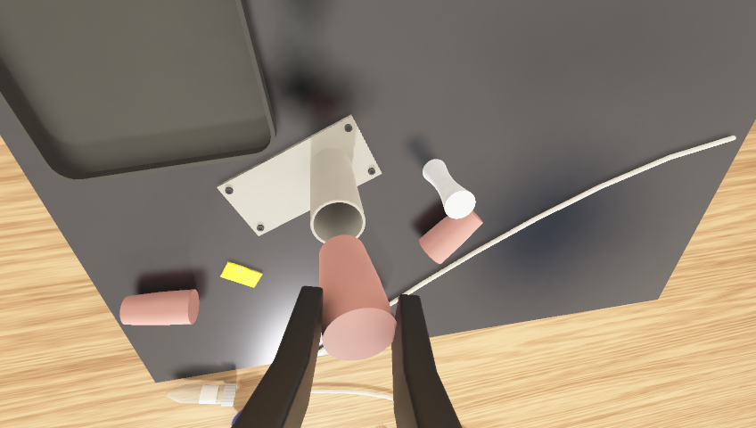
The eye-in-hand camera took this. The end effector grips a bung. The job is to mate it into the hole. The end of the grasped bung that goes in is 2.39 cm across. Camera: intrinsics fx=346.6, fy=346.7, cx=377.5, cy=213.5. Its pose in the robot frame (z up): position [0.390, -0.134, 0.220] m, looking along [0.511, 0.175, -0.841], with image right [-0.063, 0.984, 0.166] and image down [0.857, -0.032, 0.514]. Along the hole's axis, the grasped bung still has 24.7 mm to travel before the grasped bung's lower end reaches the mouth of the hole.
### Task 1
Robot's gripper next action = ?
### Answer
Tilt the bung's tail end 3° to the left, pivoting on its tip. Then slide it straight in.
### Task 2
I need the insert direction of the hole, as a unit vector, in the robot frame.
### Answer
[0.00, 0.00, -1.00]
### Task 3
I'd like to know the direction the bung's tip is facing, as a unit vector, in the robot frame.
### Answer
[0.00, -0.06, -1.00]
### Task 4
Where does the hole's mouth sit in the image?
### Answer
[338, 223]
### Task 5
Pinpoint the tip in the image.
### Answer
[342, 254]
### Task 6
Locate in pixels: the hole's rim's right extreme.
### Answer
[362, 220]
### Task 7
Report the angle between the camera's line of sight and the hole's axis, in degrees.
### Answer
33°
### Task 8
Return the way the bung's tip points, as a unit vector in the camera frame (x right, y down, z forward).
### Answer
[-0.22, -0.51, 0.83]
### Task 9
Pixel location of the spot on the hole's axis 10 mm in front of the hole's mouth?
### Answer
[339, 235]
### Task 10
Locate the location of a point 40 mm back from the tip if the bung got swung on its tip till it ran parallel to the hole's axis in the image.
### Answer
[351, 325]
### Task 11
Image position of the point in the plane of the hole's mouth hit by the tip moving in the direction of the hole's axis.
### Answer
[338, 223]
